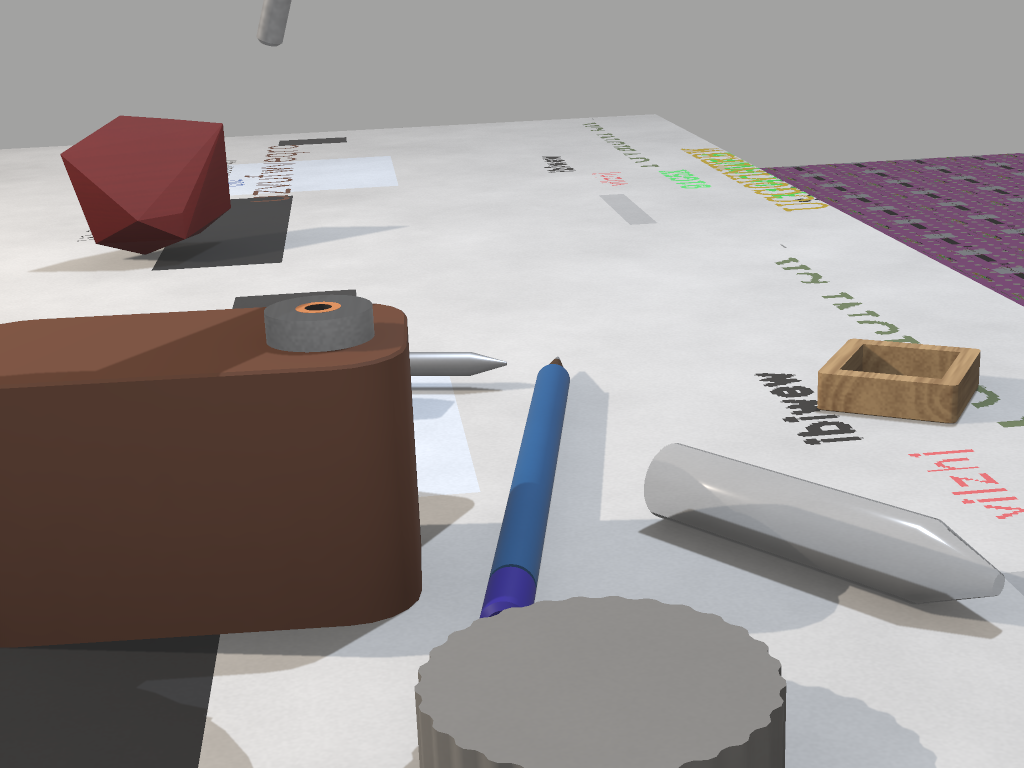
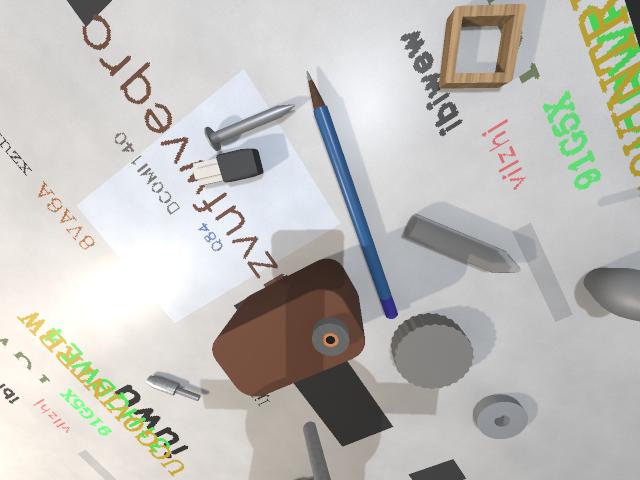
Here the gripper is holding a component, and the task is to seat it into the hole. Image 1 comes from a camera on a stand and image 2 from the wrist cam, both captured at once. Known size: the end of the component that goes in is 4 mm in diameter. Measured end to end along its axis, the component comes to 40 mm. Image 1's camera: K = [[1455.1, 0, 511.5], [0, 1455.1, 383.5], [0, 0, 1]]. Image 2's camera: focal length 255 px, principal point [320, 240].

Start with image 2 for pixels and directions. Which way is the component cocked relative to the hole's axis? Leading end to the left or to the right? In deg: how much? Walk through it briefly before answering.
Leading end at [308, 425]
10 mm back along its center line: [317, 460]
If it were straight, that would be at [304, 461]
The difference has a component of 13.1 px to the right
At about 3.76 px/mm, that's 13.1 / 3.76 = 3.5 mm
Its back end leans asin(3.5 / 10) = 20° that way, so its leading end points to the left
Answer: Left, 20°
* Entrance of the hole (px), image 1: [318, 307]
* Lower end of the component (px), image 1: [268, 43]
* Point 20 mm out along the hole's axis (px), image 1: [308, 181]
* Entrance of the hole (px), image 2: [330, 340]
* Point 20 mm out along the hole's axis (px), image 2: [328, 373]
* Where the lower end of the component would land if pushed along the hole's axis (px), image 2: [319, 339]
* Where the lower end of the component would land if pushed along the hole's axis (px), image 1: [291, 305]

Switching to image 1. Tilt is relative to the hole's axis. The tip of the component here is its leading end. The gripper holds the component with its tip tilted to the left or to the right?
The tip is tilted to the left.

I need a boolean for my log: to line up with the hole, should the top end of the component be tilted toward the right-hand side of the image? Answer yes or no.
no
